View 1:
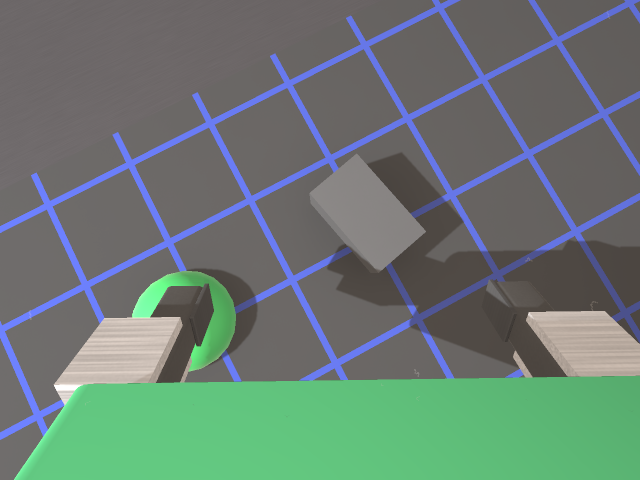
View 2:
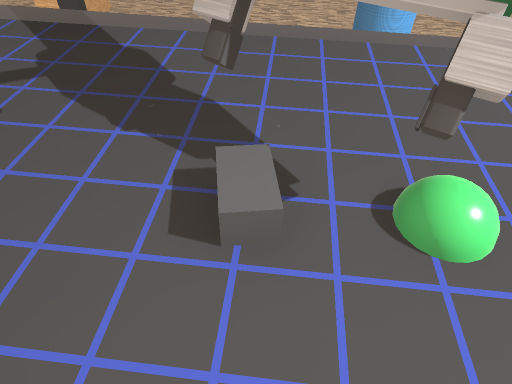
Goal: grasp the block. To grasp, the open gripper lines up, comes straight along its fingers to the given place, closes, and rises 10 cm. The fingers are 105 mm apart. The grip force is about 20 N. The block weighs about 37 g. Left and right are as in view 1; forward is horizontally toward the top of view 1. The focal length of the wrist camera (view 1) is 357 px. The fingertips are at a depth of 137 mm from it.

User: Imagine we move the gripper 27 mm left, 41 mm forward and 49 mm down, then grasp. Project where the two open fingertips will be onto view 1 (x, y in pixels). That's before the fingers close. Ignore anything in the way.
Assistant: [190, 213] and [387, 210]

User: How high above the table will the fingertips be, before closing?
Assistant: 10 mm

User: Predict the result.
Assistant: A finger hits the block on the way in.

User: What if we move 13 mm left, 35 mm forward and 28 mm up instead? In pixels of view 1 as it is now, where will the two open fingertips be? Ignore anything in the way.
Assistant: [146, 191] and [478, 187]

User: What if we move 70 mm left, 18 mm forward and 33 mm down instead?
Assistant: [87, 255] and [306, 252]
